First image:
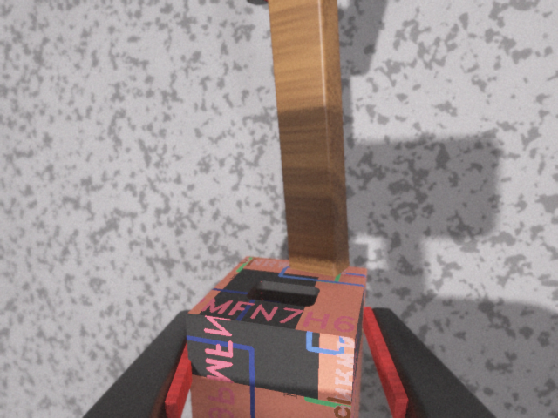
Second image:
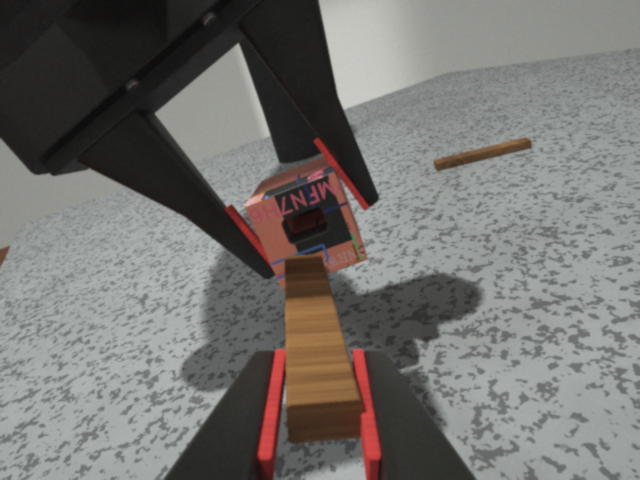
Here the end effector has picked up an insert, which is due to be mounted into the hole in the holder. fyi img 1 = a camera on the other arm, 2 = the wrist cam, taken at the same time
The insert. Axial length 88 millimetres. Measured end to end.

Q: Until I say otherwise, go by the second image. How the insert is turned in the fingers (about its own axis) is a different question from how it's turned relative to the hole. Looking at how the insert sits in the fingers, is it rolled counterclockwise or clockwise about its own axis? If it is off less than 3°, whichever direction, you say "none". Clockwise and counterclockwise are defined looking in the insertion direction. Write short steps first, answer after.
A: Across its leading end, its midline runs from [285, 266] to [322, 264]
Square in the fingers, that would run from [285, 266] to [322, 265]
So it's rolled about 2° counterclockwise
So: none
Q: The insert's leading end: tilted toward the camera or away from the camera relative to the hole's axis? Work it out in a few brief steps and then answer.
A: If it were straight, the insert would be seen about 21° from end-on
It's seen about 19° from end-on
Its back end leans 21 - 19 = 2° toward the camera, so its leading end points away from the camera
So: away
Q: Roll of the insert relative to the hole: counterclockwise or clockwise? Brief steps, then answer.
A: Across its leading end, its midline runs from [285, 266] to [322, 264]
Matched to the hole, that would run from [286, 272] to [321, 258]
So it's rolled about 19° clockwise
So: clockwise
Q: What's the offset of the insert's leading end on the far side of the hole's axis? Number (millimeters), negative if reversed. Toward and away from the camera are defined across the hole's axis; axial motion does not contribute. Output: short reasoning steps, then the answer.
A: The second image: leading end at [303, 265], hole at [305, 226]
The first image: leading end at [319, 266], hole at [283, 292]
Let g be the gap along the axis, d the offset away from the second image's camera, and s the offset to the right in the second image
s ≈ 0.9 mm
In the second image it looks 14.5 mm out along the axis: 0.28 g + 0.96 d - 0.01 s = 14.5
In the first image it looks 6.7 mm out along the axis: 0.9 g + 0.32 d + 0.3 s = 6.7
Solving: g = 2.0 mm, d = 14.5 mm
So: 14.5
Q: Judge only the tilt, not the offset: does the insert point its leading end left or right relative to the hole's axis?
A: left
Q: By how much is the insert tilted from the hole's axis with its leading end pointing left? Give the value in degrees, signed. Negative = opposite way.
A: 4
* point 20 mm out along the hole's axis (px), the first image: [284, 209]
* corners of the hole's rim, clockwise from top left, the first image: [258, 280], [321, 287], [313, 307], [243, 298]
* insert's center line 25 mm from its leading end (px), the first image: [313, 170]
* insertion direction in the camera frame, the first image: [0.00, 0.97, 0.24]
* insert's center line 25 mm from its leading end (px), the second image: [307, 291]
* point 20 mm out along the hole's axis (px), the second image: [303, 243]
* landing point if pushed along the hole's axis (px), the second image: [303, 263]
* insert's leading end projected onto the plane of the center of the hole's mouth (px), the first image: [319, 273]
